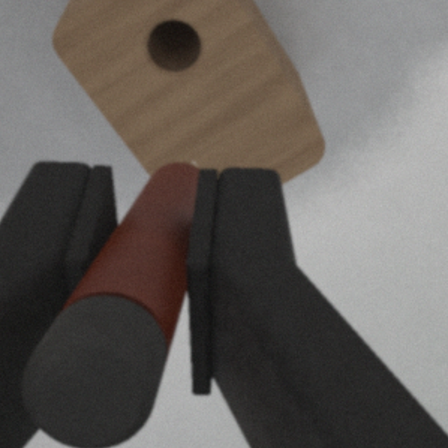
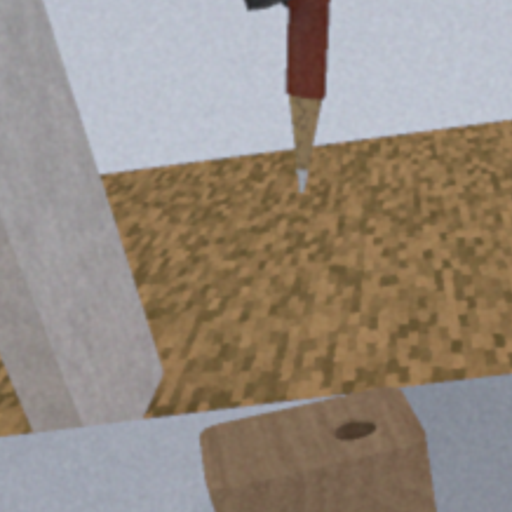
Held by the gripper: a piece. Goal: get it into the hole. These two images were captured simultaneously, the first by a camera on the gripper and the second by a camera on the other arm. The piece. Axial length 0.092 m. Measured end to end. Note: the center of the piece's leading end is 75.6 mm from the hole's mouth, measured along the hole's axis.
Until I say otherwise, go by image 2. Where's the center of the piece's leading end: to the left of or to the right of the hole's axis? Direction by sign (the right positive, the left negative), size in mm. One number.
-1.6

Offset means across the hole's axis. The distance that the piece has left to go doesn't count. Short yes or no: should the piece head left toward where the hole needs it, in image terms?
No

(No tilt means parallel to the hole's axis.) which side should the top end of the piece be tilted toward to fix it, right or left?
left

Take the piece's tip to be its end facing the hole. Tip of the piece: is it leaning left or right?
Left.

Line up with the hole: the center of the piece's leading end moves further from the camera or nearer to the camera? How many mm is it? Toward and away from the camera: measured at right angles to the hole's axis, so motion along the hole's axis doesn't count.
4.1 mm further

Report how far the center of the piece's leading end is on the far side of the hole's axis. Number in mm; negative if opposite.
-4.1

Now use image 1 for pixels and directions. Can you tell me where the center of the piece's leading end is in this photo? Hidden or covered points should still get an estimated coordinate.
(193, 164)

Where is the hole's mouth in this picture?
(174, 47)

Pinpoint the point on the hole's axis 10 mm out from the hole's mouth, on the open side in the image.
(173, 58)

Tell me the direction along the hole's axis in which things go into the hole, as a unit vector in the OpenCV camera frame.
[-0.12, -0.44, 0.89]

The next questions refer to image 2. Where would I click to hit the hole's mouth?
(353, 428)

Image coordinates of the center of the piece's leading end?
(301, 192)

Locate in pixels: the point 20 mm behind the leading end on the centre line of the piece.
(304, 113)

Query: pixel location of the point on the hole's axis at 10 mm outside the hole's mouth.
(348, 400)

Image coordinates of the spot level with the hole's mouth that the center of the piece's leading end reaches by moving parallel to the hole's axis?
(350, 434)

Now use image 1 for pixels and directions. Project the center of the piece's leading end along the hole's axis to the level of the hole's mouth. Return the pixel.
(190, 45)

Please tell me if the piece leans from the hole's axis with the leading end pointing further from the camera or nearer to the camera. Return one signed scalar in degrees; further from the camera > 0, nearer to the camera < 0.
13.1

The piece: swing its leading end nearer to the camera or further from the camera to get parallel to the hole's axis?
nearer
